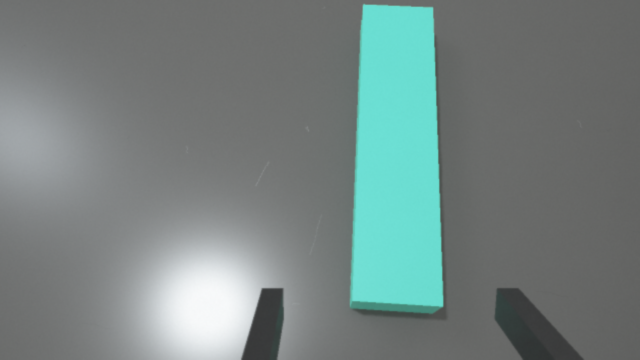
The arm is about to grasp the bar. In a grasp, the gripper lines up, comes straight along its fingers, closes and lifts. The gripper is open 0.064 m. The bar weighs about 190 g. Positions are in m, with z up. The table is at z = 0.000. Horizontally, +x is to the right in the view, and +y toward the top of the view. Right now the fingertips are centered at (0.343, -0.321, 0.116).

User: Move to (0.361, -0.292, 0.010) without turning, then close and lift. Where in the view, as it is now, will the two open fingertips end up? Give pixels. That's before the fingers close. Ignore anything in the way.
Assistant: (333, 277) and (455, 277)

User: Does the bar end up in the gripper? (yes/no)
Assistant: yes
